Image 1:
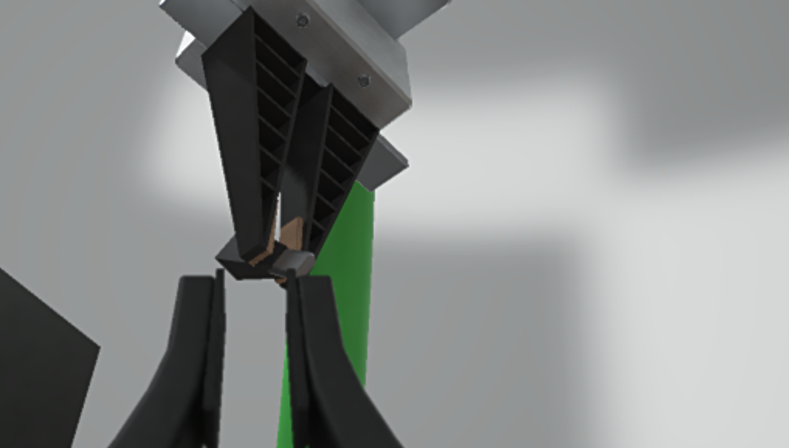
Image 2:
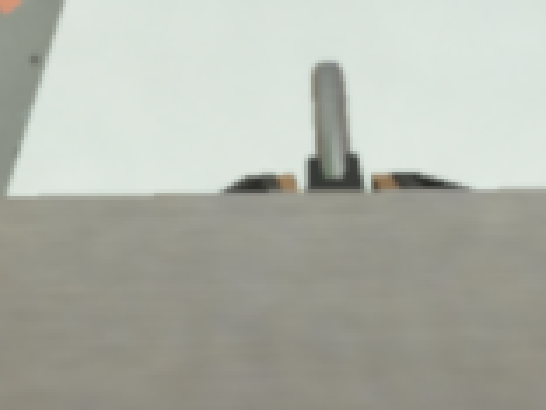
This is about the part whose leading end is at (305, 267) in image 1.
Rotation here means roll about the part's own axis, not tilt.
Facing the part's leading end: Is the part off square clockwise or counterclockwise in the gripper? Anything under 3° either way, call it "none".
Clockwise
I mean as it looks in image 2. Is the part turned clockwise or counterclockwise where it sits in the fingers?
Counterclockwise
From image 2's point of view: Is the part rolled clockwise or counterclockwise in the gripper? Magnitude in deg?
Counterclockwise, 9°
